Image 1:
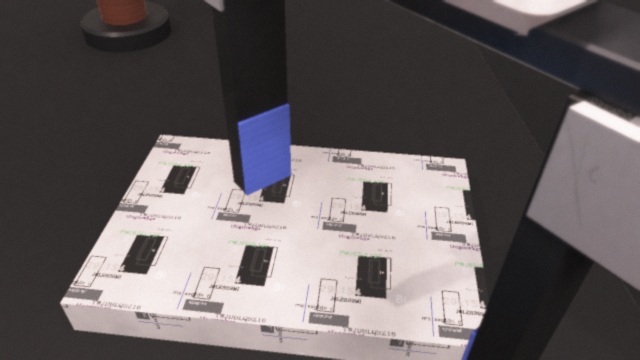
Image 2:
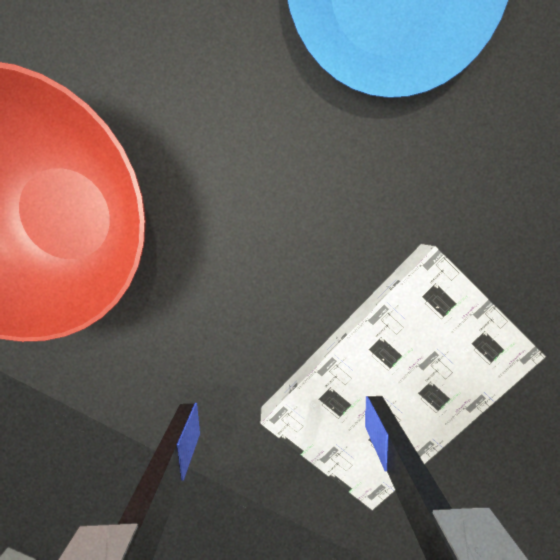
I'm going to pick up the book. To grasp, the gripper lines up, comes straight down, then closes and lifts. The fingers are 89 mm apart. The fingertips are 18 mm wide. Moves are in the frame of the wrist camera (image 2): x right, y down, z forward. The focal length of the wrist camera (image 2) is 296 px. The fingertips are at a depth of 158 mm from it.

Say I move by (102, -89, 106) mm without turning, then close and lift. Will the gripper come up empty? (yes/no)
yes

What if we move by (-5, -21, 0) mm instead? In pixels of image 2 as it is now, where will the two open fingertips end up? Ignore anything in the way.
(189, 378) and (356, 371)

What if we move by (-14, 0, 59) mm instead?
(200, 380) and (322, 375)
